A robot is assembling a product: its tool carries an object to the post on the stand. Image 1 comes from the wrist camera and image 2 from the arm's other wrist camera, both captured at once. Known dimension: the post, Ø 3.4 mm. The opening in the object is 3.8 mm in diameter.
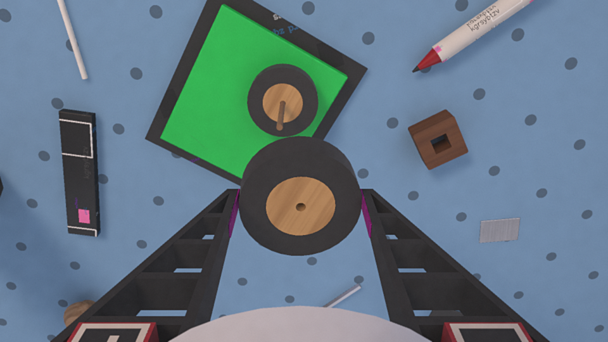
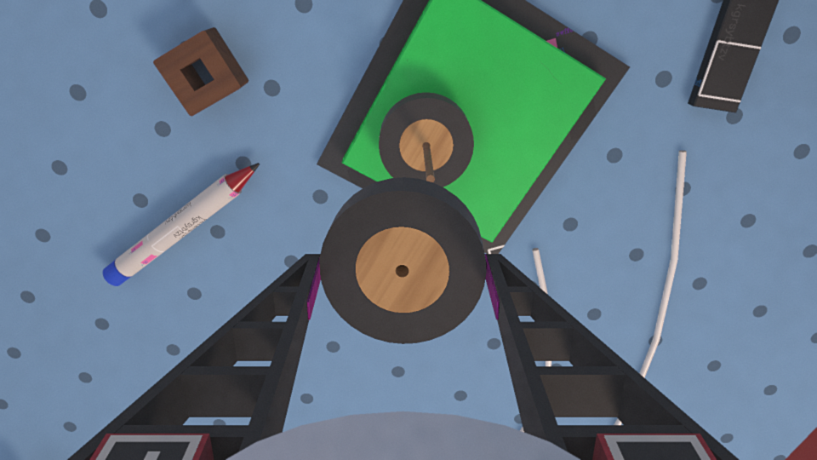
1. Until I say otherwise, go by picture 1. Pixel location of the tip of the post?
[279, 127]
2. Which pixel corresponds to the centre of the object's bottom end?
[298, 187]
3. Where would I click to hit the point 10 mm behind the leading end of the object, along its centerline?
[300, 201]
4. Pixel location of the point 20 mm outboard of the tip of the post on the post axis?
[277, 140]
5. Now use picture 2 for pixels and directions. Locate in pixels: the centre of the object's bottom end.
[404, 251]
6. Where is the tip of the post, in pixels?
[430, 179]
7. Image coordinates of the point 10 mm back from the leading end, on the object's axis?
[403, 264]
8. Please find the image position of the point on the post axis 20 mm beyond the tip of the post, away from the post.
[432, 196]
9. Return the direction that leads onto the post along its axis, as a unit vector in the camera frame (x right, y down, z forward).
[0.00, -0.41, 0.91]
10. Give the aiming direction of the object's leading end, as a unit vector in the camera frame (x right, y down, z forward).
[0.06, -0.34, 0.94]
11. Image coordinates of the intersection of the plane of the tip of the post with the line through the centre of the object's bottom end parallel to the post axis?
[404, 174]
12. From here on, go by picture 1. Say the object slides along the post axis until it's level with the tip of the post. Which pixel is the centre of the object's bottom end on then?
[299, 130]
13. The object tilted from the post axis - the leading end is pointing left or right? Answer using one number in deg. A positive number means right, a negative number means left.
-3
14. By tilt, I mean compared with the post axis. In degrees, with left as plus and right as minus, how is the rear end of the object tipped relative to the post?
-3°
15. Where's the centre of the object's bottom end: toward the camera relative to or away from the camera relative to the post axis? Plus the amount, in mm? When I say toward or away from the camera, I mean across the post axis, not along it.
Away, 1 mm
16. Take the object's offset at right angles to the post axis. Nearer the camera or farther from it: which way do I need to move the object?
Nearer the camera.
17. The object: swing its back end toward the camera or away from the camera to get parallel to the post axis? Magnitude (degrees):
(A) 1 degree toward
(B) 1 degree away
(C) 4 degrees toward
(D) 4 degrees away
C
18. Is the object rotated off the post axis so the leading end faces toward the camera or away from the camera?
Toward
